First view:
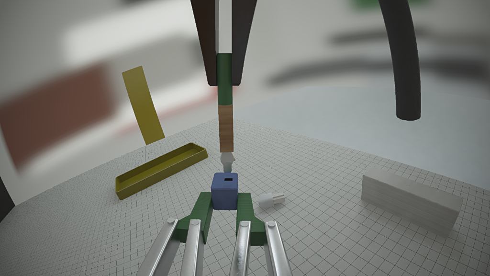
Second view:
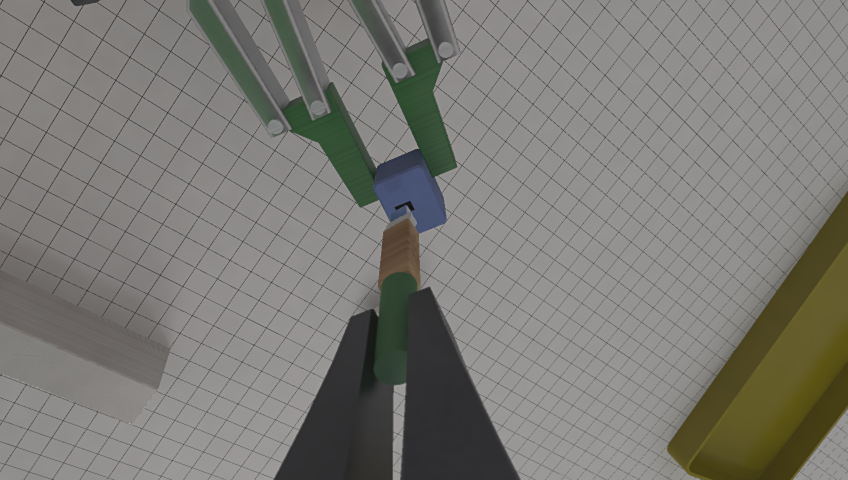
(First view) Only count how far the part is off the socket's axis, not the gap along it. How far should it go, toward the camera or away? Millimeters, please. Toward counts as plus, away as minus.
-2.2 mm
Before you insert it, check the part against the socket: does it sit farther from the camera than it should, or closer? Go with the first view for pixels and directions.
Closer
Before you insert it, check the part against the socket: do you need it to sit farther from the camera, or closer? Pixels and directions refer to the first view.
Farther
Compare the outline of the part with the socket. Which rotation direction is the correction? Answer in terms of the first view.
Clockwise
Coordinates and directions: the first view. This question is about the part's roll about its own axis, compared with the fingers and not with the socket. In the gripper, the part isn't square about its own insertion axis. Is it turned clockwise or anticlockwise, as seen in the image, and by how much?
anticlockwise, 7°
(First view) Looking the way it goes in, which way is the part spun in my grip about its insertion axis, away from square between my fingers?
Counterclockwise
